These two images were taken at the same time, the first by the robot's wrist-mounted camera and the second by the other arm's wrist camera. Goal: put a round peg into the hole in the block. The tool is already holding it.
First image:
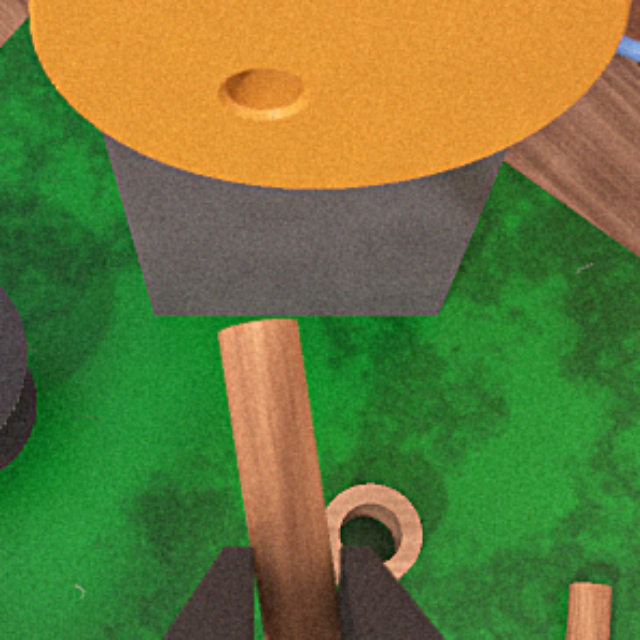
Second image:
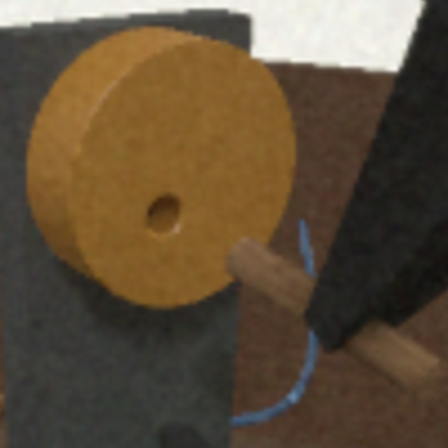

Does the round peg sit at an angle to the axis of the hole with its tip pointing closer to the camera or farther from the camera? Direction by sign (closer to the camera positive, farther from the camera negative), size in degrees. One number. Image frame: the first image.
10
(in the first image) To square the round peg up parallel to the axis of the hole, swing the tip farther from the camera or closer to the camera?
farther
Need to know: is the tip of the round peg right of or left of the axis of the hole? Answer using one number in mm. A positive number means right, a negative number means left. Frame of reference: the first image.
-0.9
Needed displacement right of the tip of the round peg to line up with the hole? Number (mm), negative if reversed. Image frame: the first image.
0.9
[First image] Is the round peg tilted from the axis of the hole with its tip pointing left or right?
left
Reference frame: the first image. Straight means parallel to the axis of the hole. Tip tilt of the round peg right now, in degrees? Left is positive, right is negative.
+9°
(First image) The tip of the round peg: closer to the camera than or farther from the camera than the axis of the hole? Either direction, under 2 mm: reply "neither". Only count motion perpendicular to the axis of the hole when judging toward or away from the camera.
neither
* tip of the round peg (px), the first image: (257, 328)
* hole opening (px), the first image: (264, 95)
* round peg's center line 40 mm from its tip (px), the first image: (298, 600)
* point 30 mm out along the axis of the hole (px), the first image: (264, 283)
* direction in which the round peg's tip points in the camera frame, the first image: [-0.15, -0.99, -0.01]
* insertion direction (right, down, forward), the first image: [0.00, -0.99, 0.17]
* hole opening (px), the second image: (165, 216)
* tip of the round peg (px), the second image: (240, 256)
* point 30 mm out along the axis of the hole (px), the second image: (227, 247)
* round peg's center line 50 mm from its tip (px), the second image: (384, 350)
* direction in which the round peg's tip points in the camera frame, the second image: [-0.60, -0.52, 0.60]
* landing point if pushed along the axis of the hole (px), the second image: (163, 217)
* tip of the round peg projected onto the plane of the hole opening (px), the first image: (258, 95)
